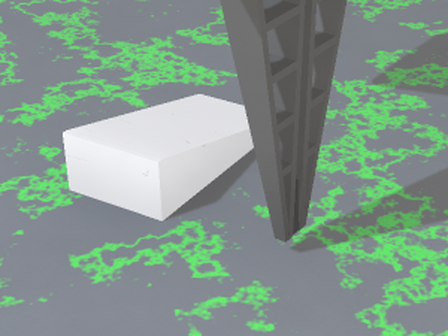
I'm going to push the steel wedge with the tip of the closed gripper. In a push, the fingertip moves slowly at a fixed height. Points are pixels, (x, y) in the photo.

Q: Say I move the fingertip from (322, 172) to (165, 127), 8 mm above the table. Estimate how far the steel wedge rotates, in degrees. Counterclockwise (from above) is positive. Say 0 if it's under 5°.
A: 25
